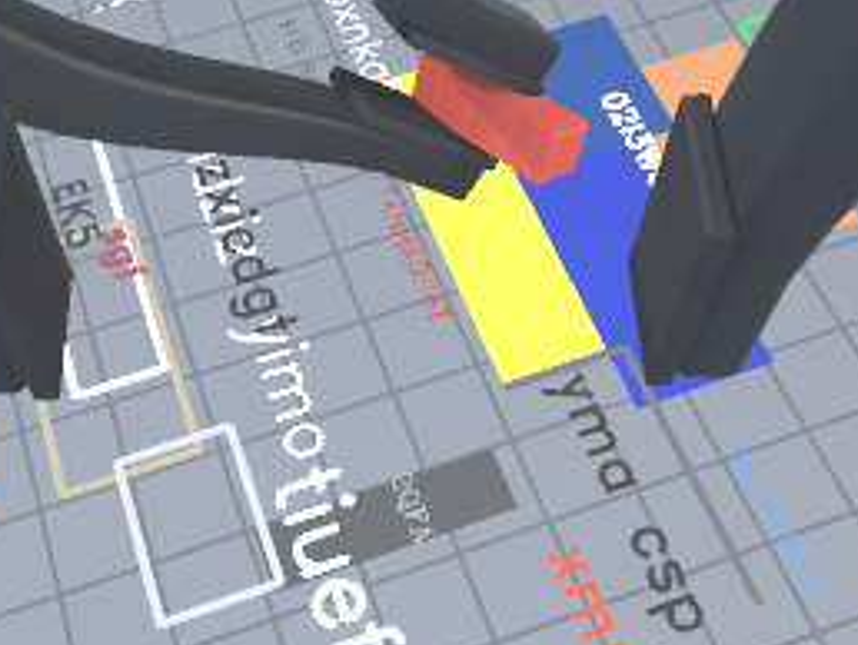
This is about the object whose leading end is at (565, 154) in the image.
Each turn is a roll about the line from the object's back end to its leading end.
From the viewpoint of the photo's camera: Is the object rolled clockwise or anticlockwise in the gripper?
Anticlockwise
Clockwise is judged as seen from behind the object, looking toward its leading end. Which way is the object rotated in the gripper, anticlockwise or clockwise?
Clockwise
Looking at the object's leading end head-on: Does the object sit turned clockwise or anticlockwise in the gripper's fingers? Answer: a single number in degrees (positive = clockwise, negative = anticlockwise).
-19
